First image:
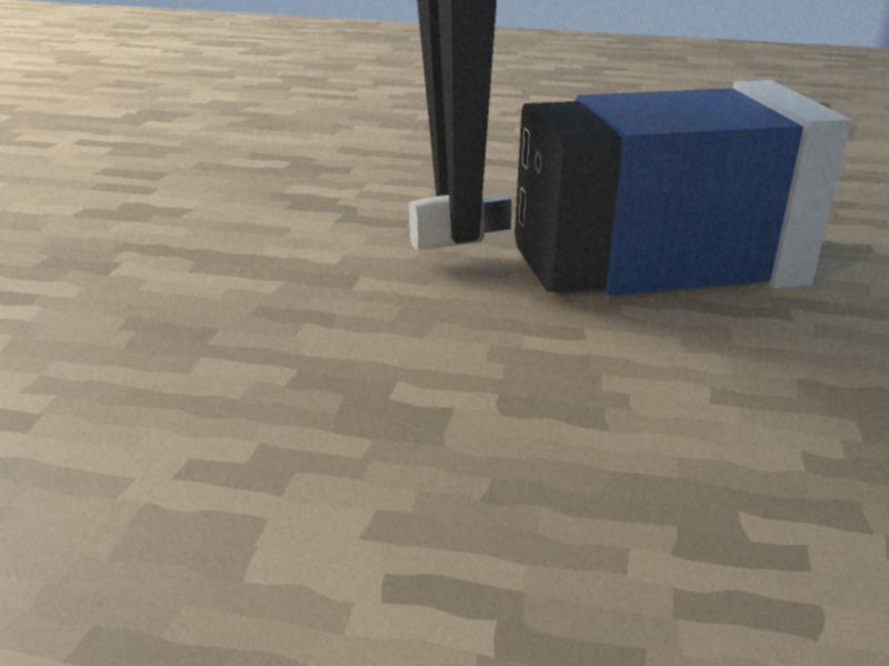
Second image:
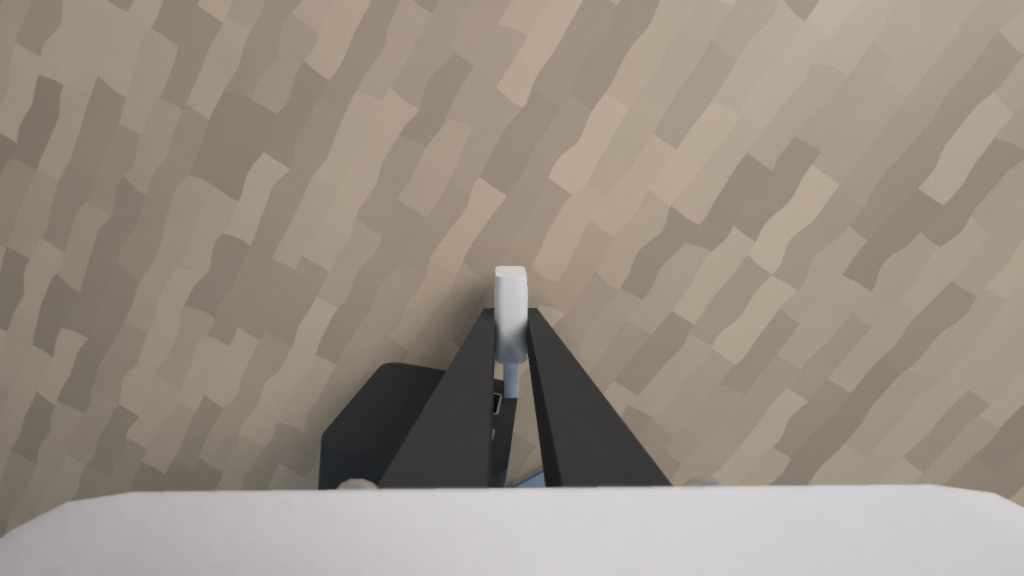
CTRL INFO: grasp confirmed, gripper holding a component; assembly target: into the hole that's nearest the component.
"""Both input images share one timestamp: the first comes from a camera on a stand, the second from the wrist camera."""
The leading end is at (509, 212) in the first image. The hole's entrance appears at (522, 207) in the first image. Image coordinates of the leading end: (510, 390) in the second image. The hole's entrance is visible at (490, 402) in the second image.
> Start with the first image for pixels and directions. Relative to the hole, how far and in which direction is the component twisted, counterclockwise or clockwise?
It's twisted 5° counterclockwise.
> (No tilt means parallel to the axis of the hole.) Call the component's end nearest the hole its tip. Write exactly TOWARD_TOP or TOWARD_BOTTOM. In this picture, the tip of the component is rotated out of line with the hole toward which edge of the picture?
TOWARD_TOP
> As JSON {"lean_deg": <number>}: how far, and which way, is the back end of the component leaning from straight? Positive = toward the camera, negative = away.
{"lean_deg": 8}
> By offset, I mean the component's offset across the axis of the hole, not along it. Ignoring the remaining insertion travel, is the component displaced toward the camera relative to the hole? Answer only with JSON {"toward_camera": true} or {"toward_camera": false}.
{"toward_camera": false}
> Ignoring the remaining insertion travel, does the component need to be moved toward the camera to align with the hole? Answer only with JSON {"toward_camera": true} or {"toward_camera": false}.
{"toward_camera": true}
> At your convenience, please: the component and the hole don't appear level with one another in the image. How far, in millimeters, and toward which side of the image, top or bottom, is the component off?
Toward the bottom, 2 mm
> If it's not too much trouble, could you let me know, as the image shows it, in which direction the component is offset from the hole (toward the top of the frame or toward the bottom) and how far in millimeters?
Toward the bottom of the frame, 2 mm
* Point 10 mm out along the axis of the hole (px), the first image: (496, 208)
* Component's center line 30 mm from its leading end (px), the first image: (433, 222)
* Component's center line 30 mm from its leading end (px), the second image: (510, 296)
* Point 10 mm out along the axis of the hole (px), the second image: (494, 372)
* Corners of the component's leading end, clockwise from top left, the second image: (503, 382), (517, 382), (518, 398), (503, 398)
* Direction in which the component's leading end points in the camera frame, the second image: [0.00, 0.97, 0.22]
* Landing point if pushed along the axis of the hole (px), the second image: (509, 399)
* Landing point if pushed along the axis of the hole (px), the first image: (517, 212)
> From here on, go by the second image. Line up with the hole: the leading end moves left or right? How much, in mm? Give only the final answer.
Left, 6 mm
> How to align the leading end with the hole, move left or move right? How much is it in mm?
Left, 6 mm
